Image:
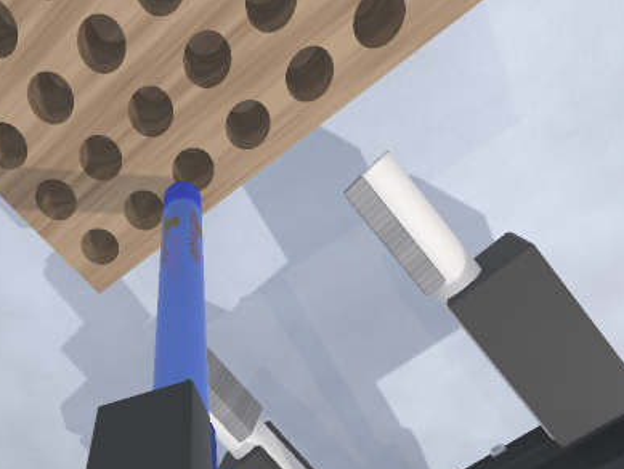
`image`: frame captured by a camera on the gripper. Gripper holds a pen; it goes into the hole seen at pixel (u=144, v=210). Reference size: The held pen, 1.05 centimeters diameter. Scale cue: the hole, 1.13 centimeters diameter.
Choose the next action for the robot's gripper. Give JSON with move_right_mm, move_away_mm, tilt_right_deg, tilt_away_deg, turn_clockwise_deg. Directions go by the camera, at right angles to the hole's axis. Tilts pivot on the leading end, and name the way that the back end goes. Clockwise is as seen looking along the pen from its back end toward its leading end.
{"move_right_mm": -10.4, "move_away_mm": 4.5, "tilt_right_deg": 0, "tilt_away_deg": 0, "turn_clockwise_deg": 0}
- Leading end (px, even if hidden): (182, 199)
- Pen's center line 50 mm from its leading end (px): (181, 302)
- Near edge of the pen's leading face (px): (183, 183)
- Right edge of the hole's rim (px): (164, 212)
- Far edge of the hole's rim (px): (143, 230)
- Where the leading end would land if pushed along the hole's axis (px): (182, 197)
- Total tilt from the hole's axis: 0°
